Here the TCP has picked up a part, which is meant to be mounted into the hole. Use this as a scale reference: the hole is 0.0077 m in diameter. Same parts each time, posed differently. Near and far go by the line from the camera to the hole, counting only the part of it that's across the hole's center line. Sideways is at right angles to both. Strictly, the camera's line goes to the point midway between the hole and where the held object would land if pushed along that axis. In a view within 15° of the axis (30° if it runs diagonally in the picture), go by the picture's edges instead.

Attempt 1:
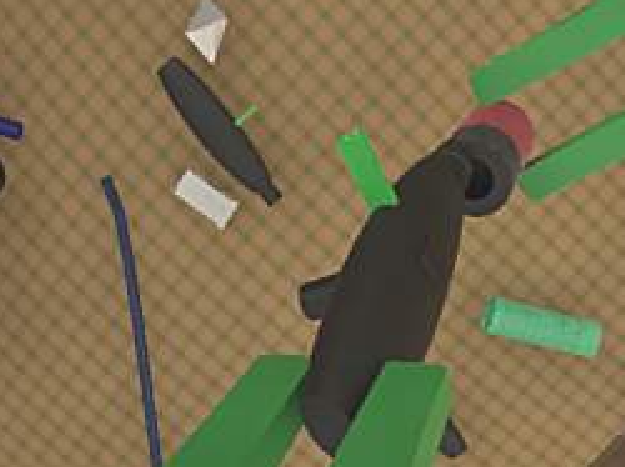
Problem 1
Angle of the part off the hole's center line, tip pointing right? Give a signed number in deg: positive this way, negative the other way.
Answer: -2.5
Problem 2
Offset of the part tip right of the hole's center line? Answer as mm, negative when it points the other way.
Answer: -1.9
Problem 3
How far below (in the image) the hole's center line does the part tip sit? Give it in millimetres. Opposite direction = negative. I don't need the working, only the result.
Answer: -4.3
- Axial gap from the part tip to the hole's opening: 2.4 mm

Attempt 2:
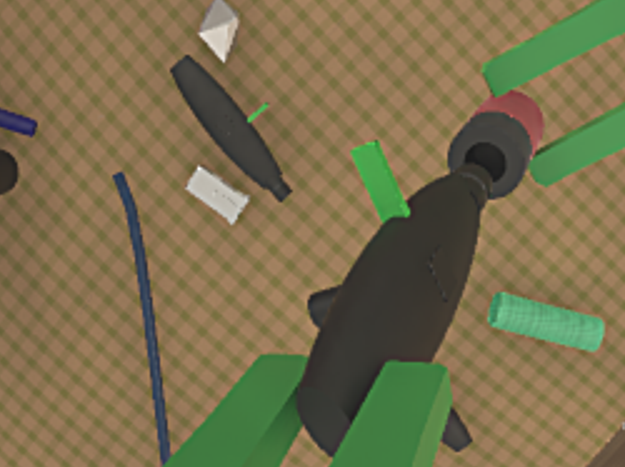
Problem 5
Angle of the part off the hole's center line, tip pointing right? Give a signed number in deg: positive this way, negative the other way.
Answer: 0.0
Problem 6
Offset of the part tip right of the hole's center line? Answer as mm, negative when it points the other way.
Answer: 0.0
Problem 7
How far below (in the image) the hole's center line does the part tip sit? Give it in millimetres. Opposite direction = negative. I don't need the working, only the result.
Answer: 0.0
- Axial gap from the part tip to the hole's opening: 10.2 mm

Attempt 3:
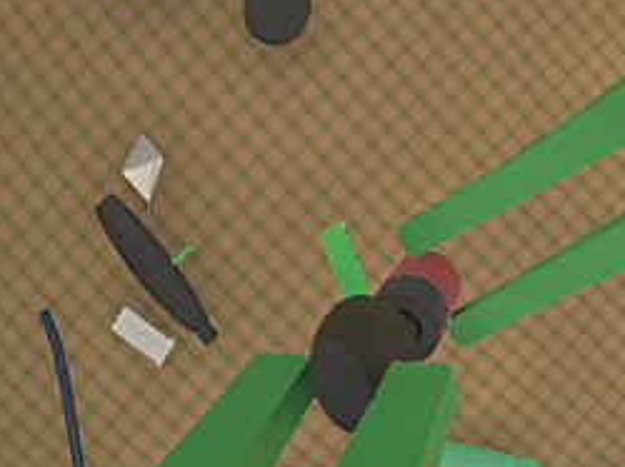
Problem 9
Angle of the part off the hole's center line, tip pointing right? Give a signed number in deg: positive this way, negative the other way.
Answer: -9.5
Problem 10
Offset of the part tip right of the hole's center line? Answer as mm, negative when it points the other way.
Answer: 0.0
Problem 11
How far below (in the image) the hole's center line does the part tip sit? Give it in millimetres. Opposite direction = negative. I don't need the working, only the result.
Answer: 0.0
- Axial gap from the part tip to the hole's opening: 2.4 mm

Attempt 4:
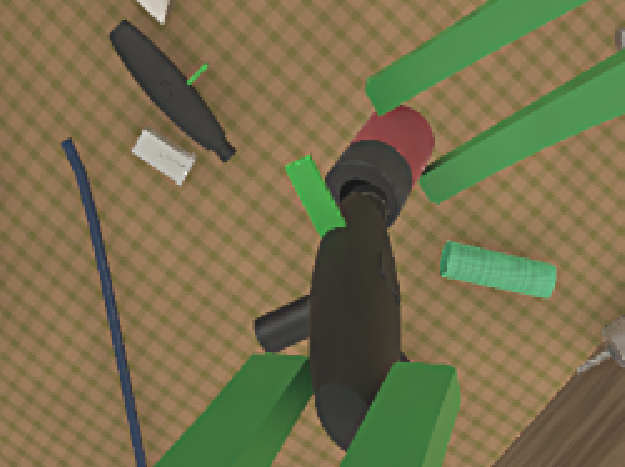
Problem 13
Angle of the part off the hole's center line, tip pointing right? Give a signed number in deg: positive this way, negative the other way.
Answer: -7.5
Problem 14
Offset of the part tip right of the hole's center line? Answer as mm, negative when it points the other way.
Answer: 1.4
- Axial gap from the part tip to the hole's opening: 1.3 mm

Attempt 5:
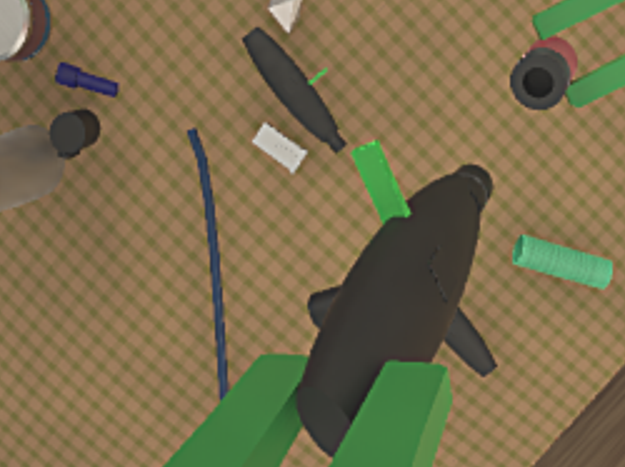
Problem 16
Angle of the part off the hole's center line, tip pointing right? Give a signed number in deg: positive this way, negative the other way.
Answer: 0.0
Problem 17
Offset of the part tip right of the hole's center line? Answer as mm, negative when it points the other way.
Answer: -0.1
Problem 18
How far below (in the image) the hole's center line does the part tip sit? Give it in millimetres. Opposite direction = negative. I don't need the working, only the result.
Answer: -0.1
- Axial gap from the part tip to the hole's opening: 69.9 mm

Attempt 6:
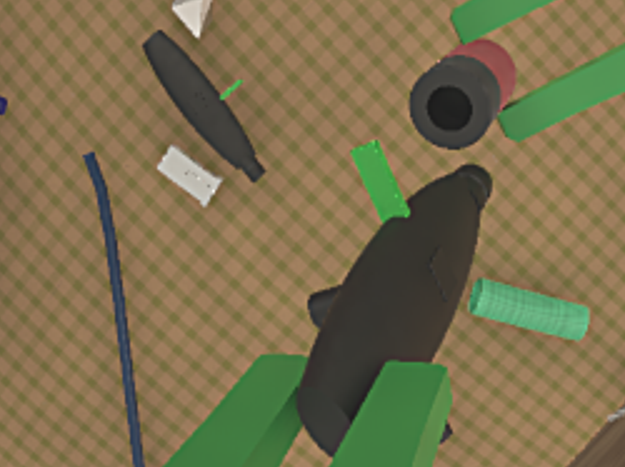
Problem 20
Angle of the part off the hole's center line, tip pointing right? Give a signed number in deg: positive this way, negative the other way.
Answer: 0.6
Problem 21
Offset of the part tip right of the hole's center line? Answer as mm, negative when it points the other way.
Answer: 3.1
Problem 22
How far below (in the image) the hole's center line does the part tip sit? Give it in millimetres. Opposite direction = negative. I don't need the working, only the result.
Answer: 12.3
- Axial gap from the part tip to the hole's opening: 1.3 mm

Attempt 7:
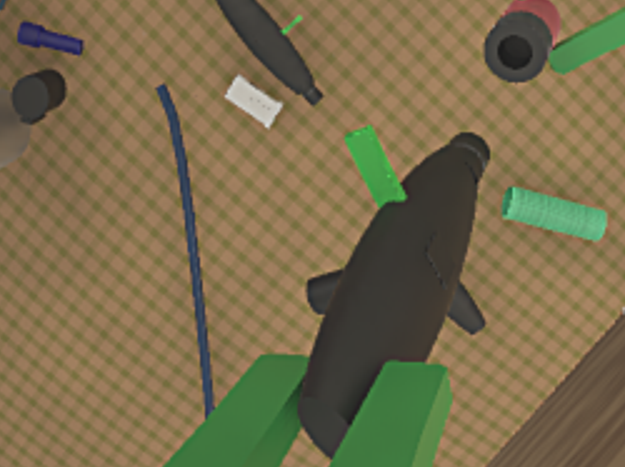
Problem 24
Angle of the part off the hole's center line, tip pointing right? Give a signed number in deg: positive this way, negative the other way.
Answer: 0.0
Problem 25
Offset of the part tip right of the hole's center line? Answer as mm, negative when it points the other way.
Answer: 1.6
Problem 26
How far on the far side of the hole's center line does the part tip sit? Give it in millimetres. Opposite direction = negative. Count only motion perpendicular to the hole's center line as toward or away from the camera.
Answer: 0.8
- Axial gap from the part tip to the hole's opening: 48.5 mm
